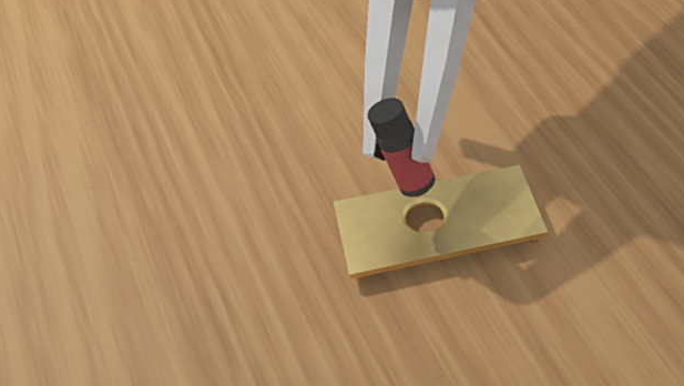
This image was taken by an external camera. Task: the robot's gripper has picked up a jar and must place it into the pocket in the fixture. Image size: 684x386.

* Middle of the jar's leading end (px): (418, 185)
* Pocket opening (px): (424, 214)
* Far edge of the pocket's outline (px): (424, 199)
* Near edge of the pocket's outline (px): (425, 230)
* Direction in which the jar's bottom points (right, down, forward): [0.27, 0.77, 0.58]
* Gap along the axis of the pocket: 27.6 mm
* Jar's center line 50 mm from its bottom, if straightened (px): (417, 123)
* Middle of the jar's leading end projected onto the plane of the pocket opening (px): (419, 217)
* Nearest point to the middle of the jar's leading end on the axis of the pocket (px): (424, 183)

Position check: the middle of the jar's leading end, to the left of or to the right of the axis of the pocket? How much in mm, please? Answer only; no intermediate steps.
Left, 3.1 mm

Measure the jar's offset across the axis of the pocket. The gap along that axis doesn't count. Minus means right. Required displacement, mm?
-3.1 mm

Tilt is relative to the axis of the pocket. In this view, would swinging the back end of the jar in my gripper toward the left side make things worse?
Yes

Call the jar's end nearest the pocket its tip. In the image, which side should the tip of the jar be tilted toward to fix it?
Left

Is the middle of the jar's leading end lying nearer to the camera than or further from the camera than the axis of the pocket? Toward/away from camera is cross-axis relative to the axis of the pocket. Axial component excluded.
Nearer

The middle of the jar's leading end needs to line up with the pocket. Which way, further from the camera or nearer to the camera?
Further

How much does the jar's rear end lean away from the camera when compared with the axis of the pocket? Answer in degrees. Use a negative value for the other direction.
7
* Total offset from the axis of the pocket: 3.4 mm
